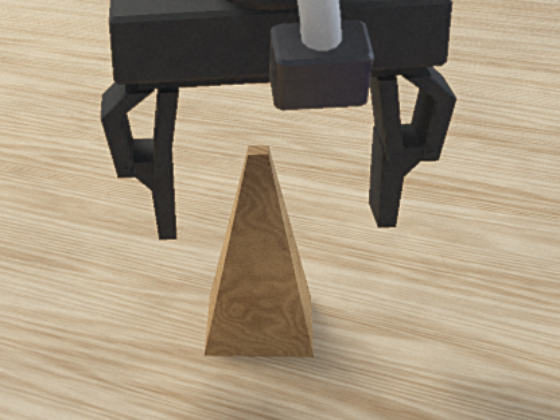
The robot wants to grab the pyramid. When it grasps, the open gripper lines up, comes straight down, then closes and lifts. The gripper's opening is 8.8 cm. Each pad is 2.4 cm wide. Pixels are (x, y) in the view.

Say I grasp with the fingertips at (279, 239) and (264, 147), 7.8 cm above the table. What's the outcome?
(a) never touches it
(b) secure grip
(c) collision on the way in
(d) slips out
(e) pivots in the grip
b
